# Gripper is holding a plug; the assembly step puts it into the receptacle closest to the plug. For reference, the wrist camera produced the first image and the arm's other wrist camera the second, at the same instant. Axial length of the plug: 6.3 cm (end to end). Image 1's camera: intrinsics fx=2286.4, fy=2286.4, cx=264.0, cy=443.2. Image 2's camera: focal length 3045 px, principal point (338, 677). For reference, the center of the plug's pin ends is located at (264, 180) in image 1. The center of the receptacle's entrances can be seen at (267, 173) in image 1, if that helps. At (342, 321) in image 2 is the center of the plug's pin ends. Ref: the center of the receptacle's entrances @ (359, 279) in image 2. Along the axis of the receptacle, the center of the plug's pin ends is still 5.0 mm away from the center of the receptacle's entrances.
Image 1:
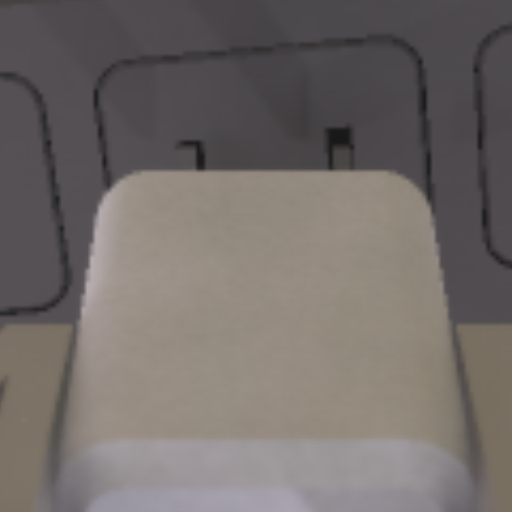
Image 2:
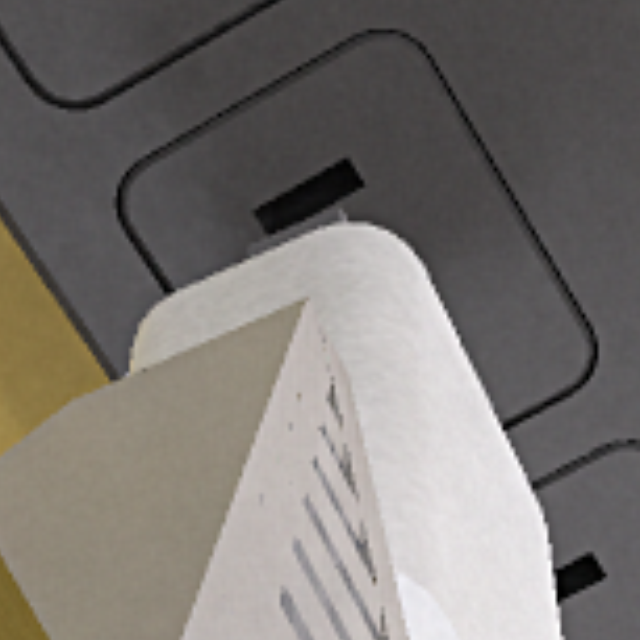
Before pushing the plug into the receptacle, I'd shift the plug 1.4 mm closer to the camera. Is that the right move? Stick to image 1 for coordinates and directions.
Not yet. That move goes the wrong way. Twist the plug 6° counterclockwise, as seen from its tail end. Shift the plug 1.4 mm farther from the camera. Then push it straight in.
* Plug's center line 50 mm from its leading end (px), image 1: (264, 476)
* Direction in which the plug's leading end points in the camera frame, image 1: [0.00, -0.48, 0.88]
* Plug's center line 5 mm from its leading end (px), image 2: (342, 352)
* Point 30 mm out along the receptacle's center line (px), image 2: (363, 479)
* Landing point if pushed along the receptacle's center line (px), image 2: (342, 291)
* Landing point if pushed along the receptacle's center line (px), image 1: (264, 158)
